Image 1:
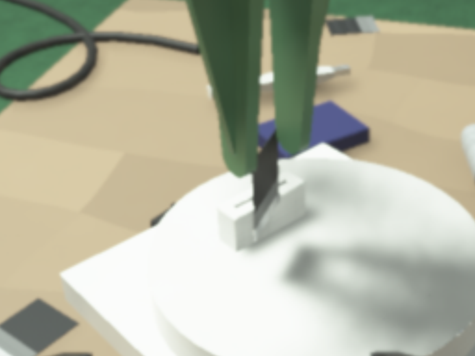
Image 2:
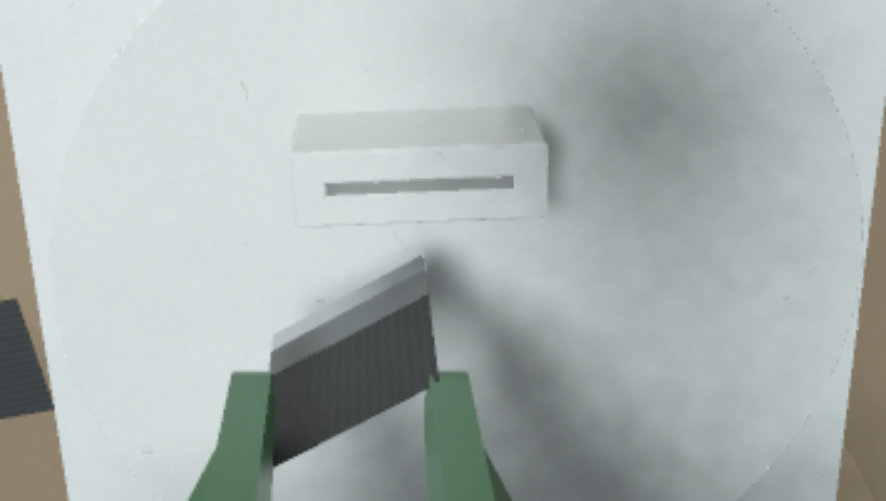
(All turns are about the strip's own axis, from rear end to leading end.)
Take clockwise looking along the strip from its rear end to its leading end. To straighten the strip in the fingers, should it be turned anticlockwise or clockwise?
clockwise

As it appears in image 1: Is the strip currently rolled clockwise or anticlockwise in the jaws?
anticlockwise

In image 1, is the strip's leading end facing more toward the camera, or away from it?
away

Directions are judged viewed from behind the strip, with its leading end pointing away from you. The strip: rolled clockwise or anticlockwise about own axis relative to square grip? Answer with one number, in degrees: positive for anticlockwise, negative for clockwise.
+31.3
